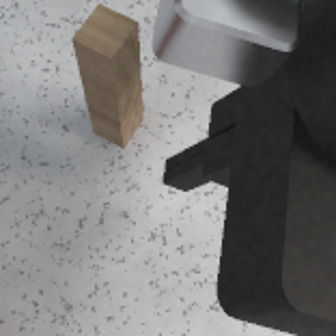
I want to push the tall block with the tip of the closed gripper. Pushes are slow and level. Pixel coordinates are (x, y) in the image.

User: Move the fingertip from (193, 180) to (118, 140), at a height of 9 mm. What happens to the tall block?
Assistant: It slides, and turns clockwise by about 25° (seen from above).

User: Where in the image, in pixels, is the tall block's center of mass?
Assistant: (112, 84)

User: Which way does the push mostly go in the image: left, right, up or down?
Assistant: left
